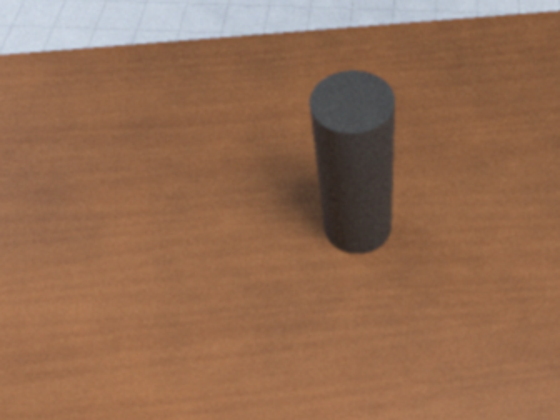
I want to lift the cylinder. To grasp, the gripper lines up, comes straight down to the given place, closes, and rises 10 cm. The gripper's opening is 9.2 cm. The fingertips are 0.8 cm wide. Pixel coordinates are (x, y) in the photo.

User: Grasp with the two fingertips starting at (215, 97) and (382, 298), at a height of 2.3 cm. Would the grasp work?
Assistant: No.
